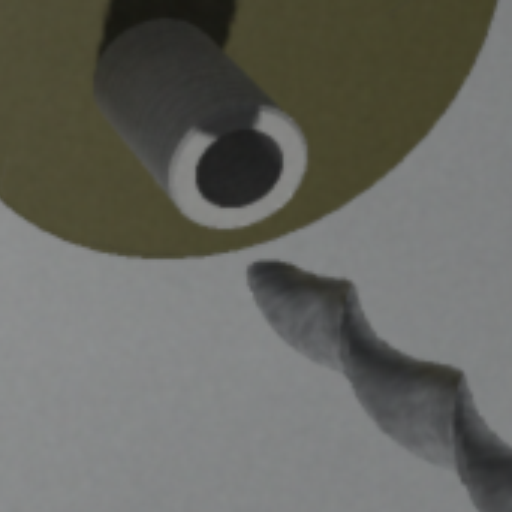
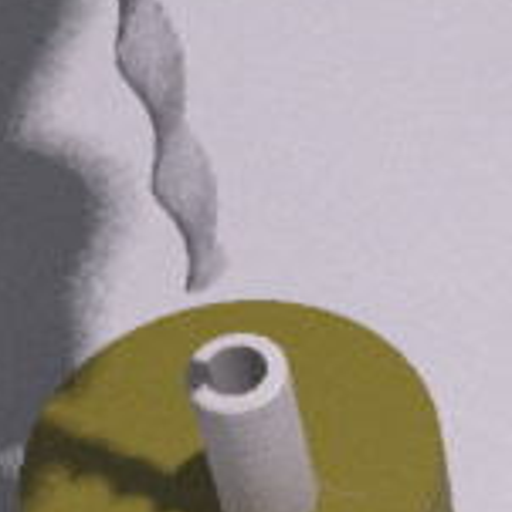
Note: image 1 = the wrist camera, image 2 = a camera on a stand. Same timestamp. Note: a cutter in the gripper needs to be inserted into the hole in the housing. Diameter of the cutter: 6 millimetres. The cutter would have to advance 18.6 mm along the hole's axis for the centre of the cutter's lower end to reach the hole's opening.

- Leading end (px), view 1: (282, 280)
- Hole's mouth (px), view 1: (239, 169)
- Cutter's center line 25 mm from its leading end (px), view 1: (453, 428)
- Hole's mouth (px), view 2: (235, 370)
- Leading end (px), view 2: (207, 274)
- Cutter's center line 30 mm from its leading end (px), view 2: (141, 28)
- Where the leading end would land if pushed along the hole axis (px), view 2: (239, 392)
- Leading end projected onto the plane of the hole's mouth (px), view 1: (201, 185)

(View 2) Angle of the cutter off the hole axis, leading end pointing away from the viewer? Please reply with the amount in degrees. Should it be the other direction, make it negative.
-5

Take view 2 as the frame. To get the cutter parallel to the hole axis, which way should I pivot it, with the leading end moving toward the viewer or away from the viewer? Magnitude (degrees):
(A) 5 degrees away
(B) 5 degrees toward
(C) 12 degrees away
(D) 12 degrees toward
A

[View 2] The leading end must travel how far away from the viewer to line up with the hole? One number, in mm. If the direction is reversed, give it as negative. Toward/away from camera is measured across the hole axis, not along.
3

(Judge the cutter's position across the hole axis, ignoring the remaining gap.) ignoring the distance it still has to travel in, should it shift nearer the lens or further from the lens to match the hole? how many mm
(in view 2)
further from the lens, 3 mm

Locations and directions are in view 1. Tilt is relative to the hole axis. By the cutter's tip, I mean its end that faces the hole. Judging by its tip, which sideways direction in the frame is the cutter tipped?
Left

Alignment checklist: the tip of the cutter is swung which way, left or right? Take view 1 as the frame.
left

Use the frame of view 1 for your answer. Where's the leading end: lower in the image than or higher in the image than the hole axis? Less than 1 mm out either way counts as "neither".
Lower

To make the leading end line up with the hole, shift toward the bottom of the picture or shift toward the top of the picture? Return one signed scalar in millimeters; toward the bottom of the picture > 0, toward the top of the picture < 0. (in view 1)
-1
